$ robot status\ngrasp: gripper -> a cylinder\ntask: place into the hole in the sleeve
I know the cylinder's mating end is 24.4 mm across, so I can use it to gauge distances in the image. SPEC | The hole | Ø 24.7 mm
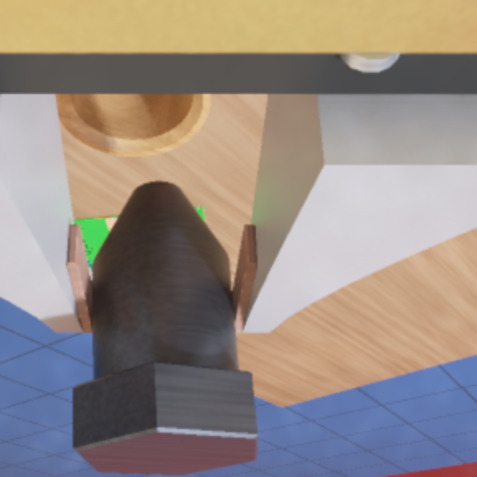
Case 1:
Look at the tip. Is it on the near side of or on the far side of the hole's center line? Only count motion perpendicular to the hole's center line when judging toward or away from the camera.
near side
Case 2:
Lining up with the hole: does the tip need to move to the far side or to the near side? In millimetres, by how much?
2.3 mm to the far side
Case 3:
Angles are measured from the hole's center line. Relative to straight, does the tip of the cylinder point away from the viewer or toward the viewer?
toward
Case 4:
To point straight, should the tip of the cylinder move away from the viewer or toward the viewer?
away
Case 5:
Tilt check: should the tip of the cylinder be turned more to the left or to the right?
right
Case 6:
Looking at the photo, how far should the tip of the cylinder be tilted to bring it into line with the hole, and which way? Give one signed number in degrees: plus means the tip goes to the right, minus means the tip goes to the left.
2°
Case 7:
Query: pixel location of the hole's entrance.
[132, 104]
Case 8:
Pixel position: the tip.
[157, 197]
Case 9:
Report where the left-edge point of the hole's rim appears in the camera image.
[69, 103]
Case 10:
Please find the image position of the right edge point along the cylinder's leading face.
[183, 196]
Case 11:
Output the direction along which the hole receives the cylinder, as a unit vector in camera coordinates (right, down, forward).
[-0.01, -0.93, 0.36]
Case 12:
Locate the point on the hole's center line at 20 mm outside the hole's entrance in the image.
[131, 187]
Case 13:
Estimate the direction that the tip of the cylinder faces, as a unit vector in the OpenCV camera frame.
[-0.05, -0.94, 0.32]
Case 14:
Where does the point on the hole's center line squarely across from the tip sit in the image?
[131, 204]
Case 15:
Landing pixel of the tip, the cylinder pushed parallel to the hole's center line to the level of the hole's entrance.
[156, 95]
